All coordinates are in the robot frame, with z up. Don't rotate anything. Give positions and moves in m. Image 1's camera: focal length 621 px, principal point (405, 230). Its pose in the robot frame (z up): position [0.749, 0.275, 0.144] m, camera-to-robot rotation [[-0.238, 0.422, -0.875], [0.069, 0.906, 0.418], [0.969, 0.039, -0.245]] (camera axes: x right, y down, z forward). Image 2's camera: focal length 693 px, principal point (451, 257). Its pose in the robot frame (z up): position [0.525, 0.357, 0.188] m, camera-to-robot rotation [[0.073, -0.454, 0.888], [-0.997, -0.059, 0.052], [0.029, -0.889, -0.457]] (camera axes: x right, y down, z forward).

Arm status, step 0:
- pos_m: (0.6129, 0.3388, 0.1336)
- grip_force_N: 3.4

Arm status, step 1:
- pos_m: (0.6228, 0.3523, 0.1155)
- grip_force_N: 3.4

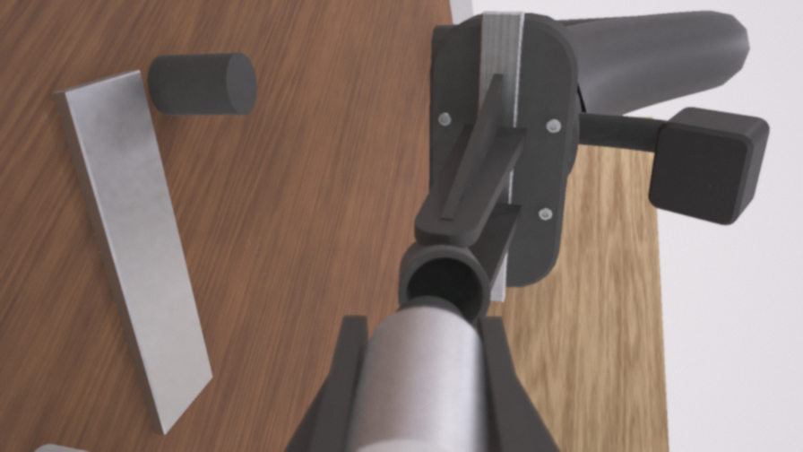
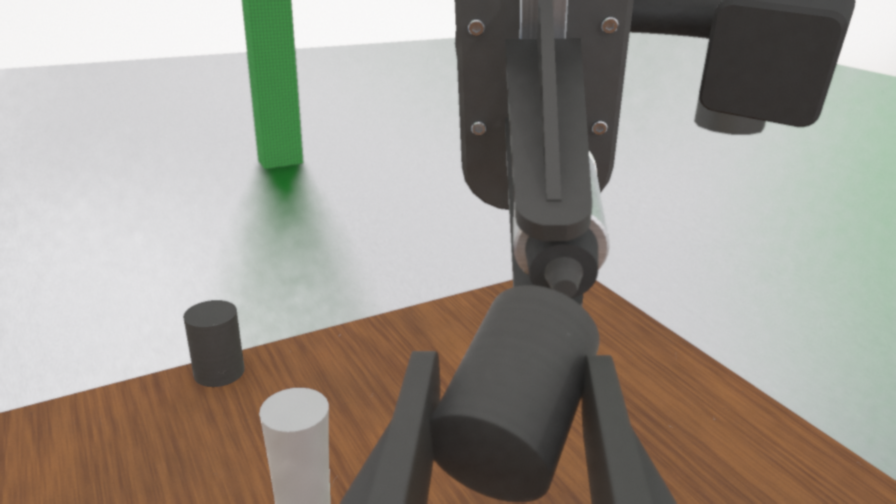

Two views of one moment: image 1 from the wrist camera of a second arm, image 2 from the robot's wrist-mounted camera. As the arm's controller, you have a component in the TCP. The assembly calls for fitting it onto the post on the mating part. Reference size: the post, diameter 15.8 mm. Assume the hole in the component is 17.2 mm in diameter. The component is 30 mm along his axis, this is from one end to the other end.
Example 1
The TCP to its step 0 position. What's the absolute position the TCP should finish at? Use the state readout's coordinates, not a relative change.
(0.6129, 0.3388, 0.1336)
